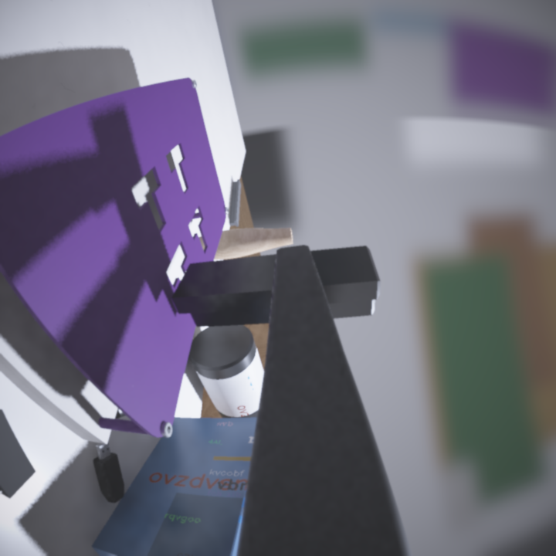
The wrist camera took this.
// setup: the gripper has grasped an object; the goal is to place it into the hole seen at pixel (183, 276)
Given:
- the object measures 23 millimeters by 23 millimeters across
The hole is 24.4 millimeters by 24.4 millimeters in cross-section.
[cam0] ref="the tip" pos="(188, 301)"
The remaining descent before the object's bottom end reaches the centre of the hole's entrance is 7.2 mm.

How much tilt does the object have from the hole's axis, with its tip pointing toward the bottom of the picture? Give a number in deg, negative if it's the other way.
-1
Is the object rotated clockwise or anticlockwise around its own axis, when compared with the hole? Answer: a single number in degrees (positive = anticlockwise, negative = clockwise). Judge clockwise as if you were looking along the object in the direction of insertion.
-4
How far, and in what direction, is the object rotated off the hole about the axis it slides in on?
4 degrees clockwise
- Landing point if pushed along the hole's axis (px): (172, 303)
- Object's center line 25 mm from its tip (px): (245, 297)
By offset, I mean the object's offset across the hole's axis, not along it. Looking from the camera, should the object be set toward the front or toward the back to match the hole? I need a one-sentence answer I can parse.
It should be set toward the back.
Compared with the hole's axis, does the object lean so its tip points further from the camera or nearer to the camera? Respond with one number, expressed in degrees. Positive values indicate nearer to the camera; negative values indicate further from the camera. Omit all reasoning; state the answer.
-3
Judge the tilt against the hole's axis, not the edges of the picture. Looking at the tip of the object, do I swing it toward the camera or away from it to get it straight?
Toward
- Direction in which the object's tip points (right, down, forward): [-0.98, 0.09, 0.15]
